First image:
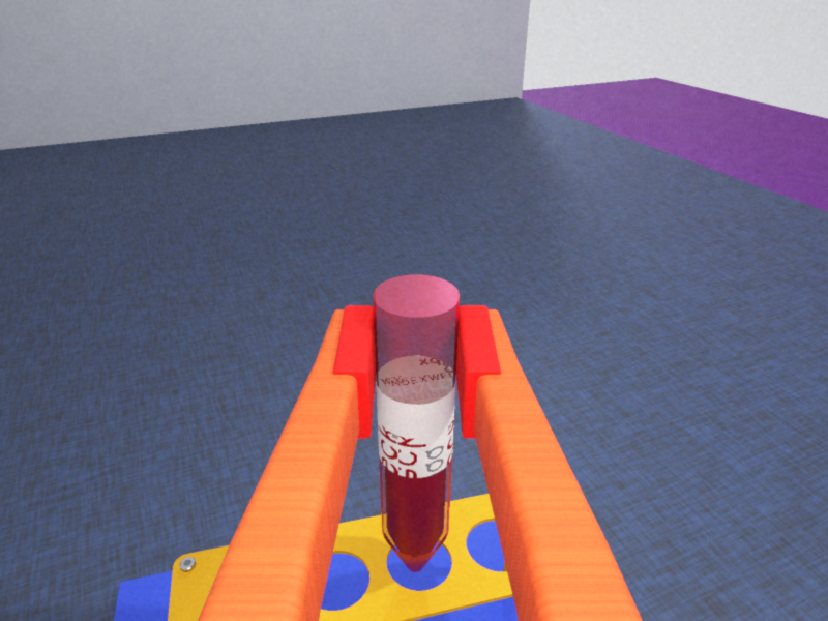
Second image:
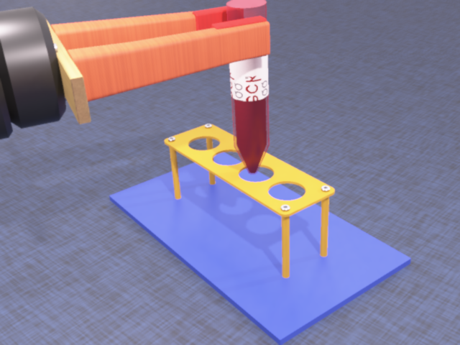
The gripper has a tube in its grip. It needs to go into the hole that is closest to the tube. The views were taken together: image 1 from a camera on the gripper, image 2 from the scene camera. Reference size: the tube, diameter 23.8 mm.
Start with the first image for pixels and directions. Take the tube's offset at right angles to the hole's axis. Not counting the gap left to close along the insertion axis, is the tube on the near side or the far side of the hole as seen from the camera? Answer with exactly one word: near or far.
near

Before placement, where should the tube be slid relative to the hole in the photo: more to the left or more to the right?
It should be slid more to the right.

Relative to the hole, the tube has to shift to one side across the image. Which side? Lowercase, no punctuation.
right
